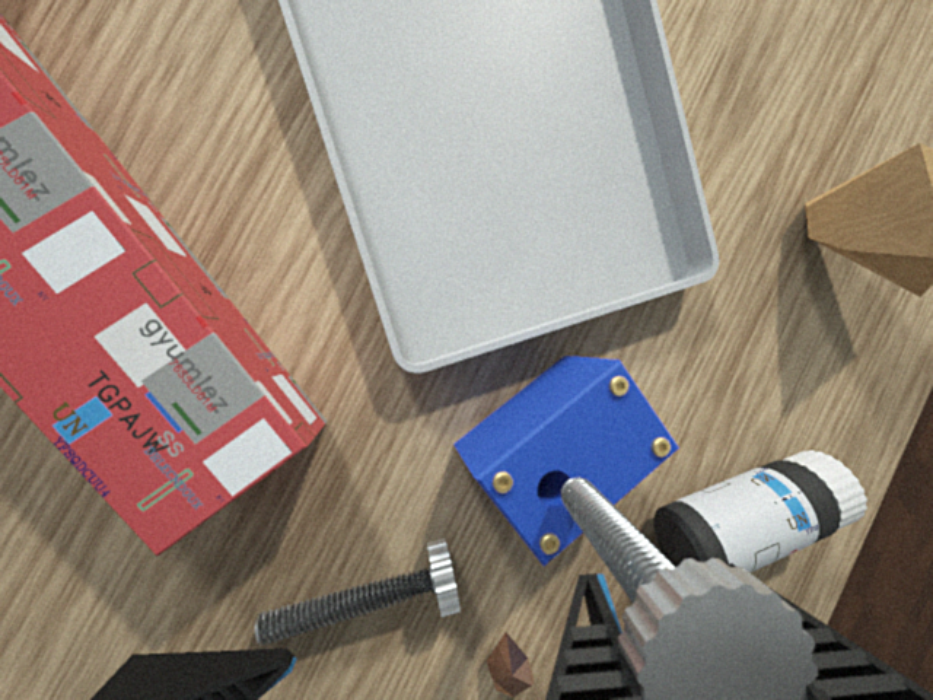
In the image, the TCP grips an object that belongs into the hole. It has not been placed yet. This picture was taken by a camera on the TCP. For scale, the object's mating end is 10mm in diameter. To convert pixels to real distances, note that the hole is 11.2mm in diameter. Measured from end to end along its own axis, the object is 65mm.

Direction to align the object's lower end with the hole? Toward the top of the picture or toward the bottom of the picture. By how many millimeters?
0 mm
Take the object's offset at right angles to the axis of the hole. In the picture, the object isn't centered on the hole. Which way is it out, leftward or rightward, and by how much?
Rightward, 4 mm
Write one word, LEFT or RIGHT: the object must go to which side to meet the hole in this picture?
LEFT
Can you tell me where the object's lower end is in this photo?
[577, 494]
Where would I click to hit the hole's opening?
[555, 489]
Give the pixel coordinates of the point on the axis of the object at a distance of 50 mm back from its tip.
[670, 604]
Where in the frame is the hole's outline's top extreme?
[555, 470]
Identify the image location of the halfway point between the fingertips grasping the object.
[653, 575]
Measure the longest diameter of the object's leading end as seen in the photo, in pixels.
34 px
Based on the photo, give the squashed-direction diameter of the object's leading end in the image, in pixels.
33 px
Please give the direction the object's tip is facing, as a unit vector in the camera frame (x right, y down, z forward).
[-0.05, -0.04, 1.00]
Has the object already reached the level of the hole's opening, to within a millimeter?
no
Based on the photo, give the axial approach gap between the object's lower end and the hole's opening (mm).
6 mm
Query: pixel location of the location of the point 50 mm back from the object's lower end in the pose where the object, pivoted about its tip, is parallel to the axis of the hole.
[709, 599]
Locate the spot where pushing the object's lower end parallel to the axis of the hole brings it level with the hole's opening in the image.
[568, 487]
